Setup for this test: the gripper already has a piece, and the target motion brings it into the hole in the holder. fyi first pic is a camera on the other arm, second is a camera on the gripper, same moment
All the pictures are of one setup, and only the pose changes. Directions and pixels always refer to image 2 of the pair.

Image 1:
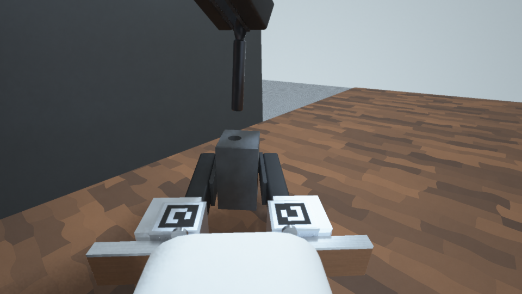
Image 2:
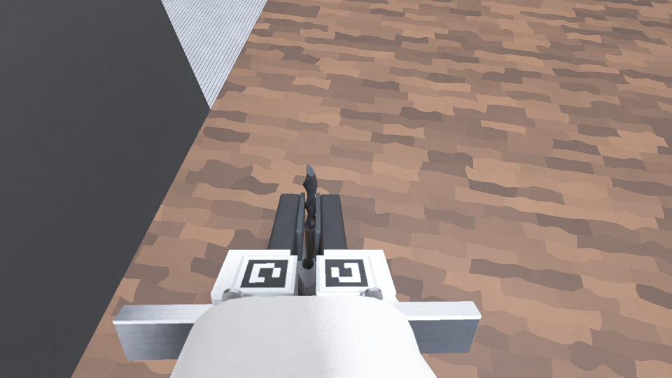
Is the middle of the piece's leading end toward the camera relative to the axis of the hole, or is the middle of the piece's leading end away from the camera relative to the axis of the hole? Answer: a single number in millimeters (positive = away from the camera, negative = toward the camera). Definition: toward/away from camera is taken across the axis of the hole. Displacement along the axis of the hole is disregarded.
-0.3
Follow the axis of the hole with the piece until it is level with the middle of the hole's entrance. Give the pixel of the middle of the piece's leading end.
(310, 263)
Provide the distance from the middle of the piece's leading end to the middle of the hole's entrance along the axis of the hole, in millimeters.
15.9

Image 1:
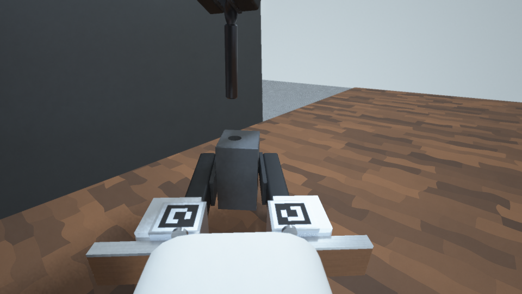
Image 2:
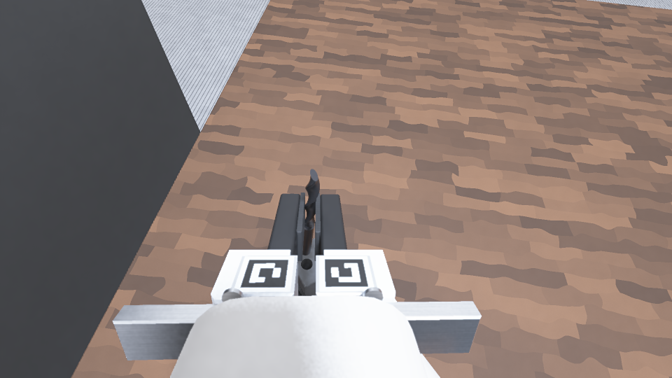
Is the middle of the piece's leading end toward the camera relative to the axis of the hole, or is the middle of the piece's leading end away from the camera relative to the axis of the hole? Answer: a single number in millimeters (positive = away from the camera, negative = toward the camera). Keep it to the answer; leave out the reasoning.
-0.8
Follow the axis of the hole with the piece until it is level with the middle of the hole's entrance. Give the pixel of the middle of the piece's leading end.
(305, 265)
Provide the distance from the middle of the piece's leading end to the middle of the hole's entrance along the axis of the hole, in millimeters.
22.1
